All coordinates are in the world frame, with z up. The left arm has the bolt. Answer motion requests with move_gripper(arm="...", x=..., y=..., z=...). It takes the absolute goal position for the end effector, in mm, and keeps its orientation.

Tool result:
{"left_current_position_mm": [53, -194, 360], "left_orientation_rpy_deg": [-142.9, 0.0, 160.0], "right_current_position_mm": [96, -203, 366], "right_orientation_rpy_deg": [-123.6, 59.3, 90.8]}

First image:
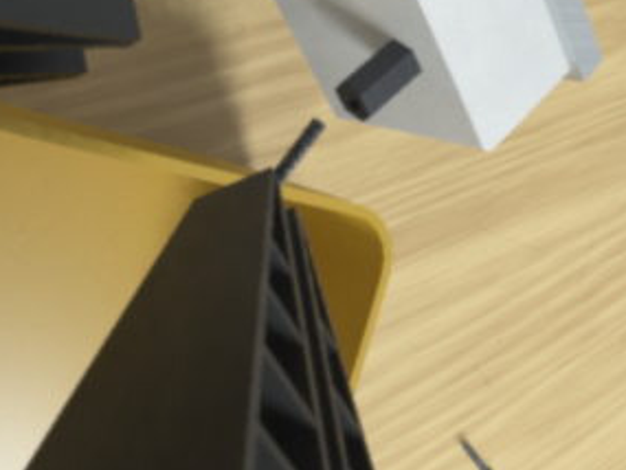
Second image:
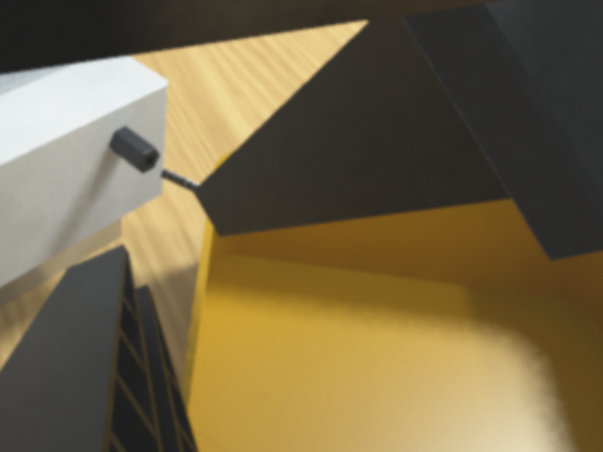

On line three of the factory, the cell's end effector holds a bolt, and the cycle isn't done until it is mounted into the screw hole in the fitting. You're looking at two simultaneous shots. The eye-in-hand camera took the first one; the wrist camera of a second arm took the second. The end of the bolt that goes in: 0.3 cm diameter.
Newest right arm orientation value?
[-123.6, 59.3, 90.8]
